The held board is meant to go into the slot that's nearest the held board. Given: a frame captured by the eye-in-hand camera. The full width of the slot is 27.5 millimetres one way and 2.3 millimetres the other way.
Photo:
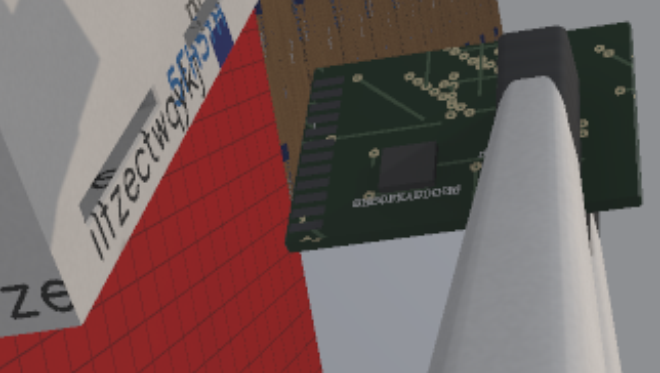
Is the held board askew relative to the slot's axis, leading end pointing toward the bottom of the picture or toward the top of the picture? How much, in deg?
1° up
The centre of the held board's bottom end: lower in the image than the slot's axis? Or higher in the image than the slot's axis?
Lower
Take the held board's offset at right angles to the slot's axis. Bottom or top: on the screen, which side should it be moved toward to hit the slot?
top
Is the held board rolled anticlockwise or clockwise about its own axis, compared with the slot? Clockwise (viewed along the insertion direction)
Anticlockwise
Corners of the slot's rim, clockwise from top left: [153, 87], [159, 103], [87, 223], [80, 206]
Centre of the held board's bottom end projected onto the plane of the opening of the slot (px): [103, 186]
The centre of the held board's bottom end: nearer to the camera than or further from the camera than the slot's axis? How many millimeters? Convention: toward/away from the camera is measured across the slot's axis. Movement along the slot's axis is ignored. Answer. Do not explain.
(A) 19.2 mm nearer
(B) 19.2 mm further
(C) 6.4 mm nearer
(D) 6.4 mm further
C
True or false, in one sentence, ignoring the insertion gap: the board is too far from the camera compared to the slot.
False, it is not too far from the camera.
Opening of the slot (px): [123, 150]
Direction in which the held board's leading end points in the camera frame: [-0.98, 0.15, 0.13]
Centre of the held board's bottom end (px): [301, 155]
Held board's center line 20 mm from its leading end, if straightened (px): [476, 128]
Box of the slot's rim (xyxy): [80, 87, 159, 223]
